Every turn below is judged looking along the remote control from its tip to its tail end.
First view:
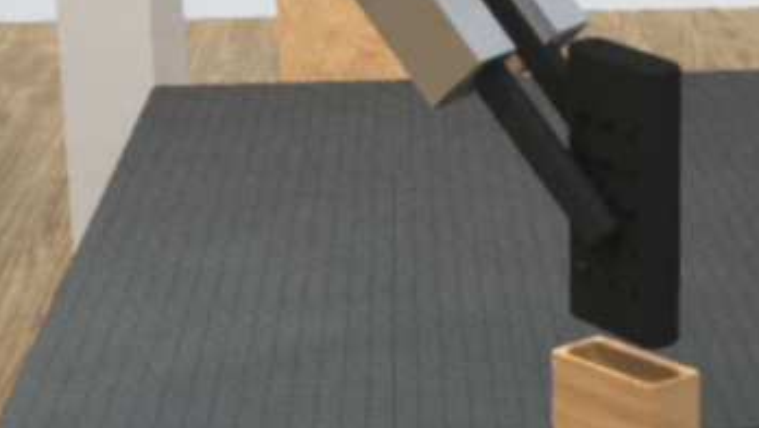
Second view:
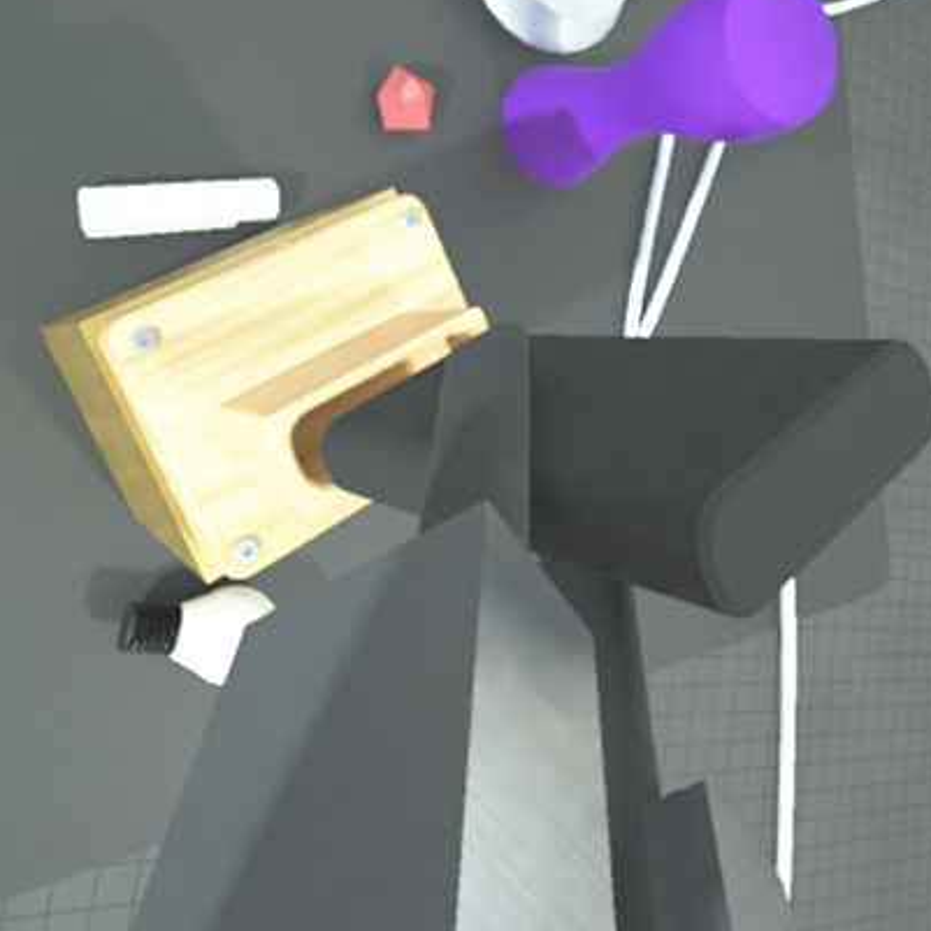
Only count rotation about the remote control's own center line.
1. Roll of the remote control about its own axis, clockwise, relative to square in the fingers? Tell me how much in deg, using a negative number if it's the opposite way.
-15.2
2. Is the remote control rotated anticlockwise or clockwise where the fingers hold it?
anticlockwise
